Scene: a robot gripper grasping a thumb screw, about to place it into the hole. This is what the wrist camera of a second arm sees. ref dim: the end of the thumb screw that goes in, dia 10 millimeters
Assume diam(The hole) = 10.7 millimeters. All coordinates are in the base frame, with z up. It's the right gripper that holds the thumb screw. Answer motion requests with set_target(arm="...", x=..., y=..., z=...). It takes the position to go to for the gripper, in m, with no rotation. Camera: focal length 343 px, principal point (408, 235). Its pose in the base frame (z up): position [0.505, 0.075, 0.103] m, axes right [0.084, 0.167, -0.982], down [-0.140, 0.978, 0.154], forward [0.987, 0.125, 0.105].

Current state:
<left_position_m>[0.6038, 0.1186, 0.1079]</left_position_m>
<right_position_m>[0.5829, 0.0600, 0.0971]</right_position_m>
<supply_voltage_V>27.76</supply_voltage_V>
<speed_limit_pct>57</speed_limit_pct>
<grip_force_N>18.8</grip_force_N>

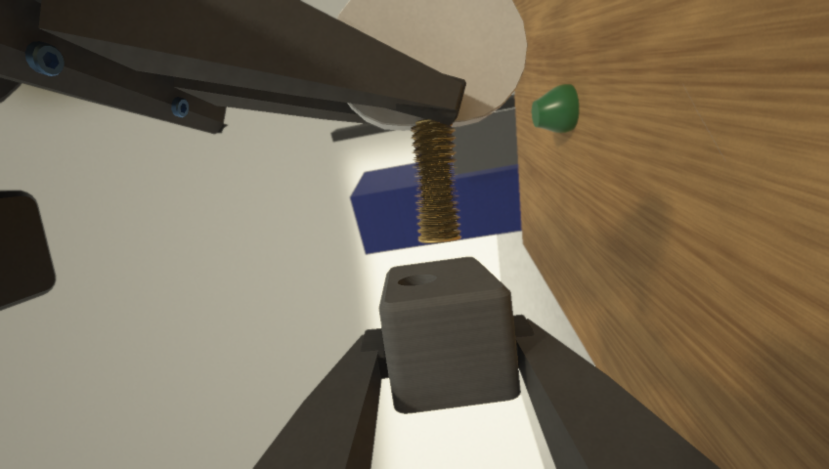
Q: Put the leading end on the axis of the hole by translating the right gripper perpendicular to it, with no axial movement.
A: set_target(arm="right", x=0.5954, y=0.0597, z=0.1046)

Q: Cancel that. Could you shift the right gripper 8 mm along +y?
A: set_target(arm="right", x=0.5829, y=0.0680, z=0.0971)
